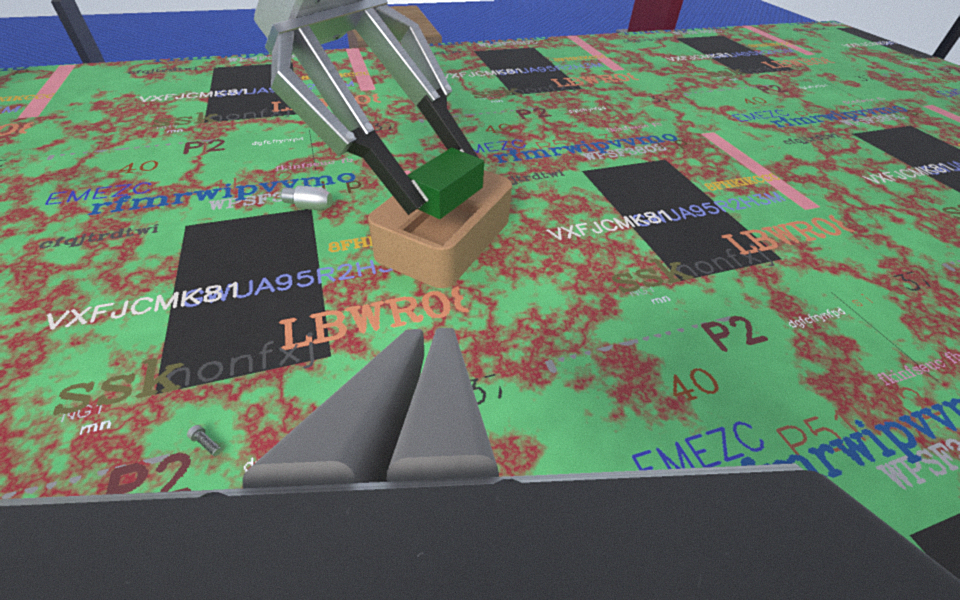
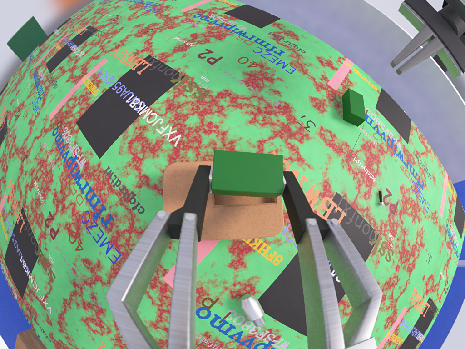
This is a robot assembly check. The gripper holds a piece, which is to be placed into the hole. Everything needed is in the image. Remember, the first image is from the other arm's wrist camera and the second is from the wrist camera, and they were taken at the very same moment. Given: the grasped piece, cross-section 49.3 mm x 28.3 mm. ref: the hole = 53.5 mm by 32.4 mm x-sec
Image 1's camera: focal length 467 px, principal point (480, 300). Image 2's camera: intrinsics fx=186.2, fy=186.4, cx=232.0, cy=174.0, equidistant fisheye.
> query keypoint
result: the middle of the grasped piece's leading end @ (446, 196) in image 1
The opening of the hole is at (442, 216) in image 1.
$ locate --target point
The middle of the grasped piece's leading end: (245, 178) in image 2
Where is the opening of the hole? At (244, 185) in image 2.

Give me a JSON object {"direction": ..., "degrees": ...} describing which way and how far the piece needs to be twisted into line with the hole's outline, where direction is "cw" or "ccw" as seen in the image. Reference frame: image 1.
{"direction": "ccw", "degrees": 6}
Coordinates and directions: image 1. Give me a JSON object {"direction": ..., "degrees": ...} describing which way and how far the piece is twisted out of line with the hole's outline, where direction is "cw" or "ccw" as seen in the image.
{"direction": "cw", "degrees": 6}
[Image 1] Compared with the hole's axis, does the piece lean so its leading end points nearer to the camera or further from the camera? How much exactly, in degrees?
0°
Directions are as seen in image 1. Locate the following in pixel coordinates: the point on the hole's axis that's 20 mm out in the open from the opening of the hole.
(442, 192)
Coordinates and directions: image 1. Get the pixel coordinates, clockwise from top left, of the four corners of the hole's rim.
(402, 227), (443, 192), (480, 205), (441, 243)
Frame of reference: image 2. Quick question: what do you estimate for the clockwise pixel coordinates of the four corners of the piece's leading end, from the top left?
(216, 160), (274, 164), (274, 197), (213, 193)
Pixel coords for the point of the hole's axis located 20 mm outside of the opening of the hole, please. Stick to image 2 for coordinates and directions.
(247, 180)
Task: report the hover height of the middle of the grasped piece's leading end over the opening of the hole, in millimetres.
17 mm
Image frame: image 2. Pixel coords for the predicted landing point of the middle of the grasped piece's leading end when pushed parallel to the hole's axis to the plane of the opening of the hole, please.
(243, 183)
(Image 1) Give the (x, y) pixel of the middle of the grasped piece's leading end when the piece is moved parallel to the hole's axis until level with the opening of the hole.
(446, 216)
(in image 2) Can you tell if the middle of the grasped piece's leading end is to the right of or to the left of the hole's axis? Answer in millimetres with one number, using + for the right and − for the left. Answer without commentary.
-1
